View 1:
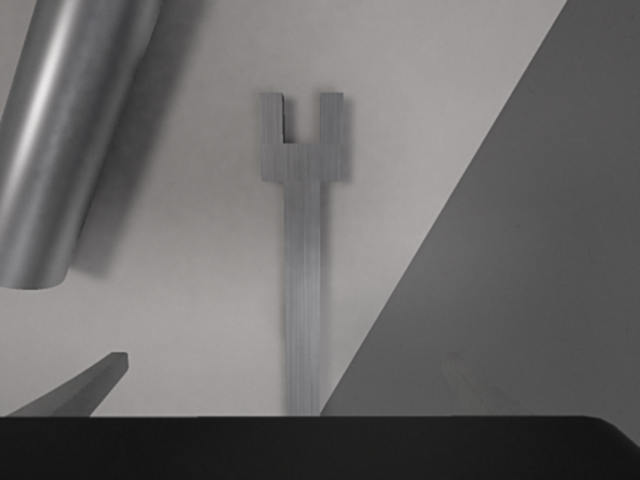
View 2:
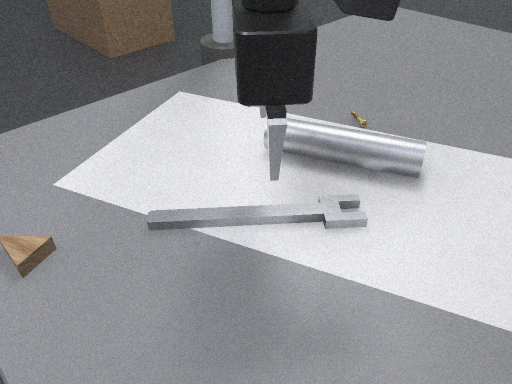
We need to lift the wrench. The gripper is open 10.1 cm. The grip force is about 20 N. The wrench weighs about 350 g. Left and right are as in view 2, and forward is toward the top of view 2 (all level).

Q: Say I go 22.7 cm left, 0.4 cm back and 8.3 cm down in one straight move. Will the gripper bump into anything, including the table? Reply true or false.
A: true
